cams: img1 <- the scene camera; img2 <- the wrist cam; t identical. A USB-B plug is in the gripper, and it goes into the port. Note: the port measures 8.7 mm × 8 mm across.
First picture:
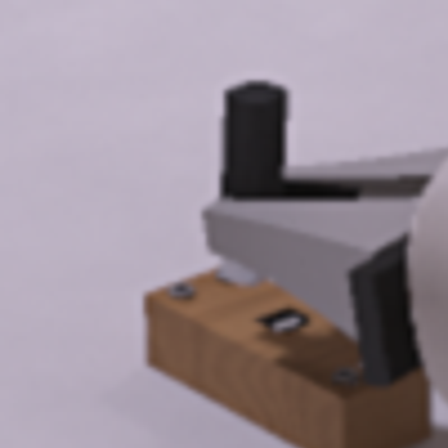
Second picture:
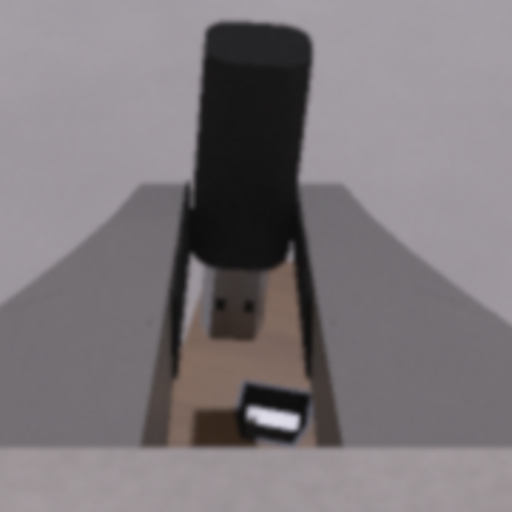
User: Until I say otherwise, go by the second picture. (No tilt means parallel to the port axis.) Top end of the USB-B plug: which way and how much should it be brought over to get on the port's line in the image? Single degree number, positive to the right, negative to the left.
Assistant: -3°
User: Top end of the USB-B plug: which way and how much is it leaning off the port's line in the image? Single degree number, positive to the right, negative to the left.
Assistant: 3°
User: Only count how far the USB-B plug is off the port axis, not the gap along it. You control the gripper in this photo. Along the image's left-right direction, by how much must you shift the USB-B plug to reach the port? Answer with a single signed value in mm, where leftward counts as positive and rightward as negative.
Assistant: -5.7 mm
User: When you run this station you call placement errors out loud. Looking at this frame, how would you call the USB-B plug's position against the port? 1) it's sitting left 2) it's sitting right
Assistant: 1
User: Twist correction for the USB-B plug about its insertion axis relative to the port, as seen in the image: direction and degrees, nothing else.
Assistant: clockwise 11°
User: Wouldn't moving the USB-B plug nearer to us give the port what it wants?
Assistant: Yes
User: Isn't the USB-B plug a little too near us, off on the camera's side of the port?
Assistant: No
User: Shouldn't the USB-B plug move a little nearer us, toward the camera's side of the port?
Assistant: Yes
